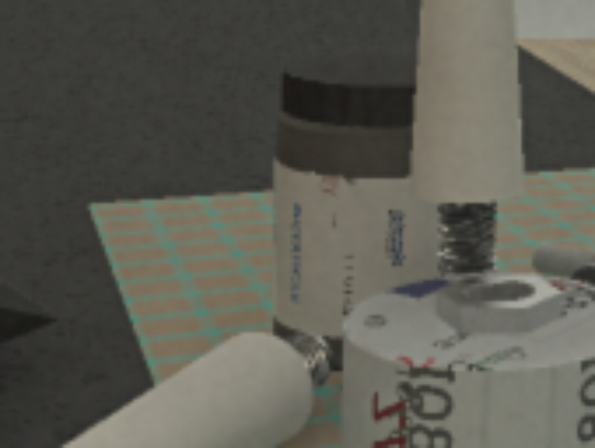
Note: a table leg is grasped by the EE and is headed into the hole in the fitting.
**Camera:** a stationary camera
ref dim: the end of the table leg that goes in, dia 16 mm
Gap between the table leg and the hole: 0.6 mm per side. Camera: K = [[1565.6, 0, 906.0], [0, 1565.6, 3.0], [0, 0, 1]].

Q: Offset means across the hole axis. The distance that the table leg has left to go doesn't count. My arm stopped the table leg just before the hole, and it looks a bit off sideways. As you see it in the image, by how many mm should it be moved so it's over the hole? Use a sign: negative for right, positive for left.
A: -8.7 mm
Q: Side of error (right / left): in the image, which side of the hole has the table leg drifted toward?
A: Left
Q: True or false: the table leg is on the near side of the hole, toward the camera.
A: False
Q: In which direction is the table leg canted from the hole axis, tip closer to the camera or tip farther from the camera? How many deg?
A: 0°
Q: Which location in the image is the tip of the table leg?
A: [466, 270]
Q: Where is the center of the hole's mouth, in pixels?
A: [499, 290]
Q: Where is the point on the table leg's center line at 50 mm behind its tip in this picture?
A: [467, 90]
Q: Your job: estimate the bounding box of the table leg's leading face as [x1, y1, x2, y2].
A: [439, 263, 494, 278]
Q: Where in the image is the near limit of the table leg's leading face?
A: [466, 278]
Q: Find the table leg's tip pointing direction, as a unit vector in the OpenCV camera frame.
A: [-0.04, 0.99, 0.12]
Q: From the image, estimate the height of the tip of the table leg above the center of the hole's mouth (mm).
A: 1.5 mm
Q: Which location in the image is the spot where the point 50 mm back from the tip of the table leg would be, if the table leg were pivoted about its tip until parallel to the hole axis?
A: [472, 90]
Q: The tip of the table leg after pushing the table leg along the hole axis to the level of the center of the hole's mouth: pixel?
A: [466, 276]
